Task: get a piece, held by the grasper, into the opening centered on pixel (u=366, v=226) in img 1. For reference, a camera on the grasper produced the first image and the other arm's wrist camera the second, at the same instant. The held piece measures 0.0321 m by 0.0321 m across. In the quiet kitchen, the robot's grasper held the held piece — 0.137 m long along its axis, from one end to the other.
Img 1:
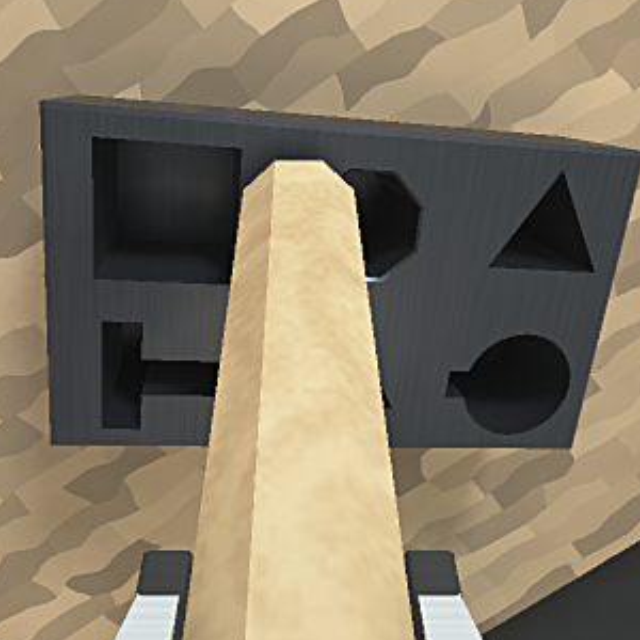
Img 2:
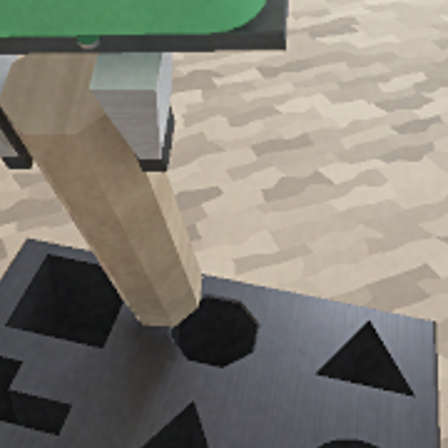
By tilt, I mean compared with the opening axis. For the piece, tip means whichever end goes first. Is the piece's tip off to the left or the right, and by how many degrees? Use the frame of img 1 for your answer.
The right, 7°

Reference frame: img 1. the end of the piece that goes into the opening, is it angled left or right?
right

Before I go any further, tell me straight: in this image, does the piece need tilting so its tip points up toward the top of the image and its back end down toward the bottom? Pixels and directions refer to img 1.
No

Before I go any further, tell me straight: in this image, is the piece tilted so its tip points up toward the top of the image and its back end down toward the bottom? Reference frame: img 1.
Yes

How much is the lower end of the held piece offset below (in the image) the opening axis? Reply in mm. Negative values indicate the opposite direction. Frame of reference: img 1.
-8.4
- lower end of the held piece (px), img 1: (298, 209)
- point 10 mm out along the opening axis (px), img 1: (373, 234)
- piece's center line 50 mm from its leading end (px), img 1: (298, 322)
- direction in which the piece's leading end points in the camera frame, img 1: [0.00, -0.62, 0.79]
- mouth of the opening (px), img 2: (214, 328)
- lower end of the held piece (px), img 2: (163, 289)
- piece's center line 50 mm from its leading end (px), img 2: (137, 236)
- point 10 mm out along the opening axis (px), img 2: (215, 313)
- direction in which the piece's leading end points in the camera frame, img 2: [0.14, 0.53, 0.84]
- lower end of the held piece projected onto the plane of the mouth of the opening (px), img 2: (163, 305)
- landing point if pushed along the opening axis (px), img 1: (294, 202)
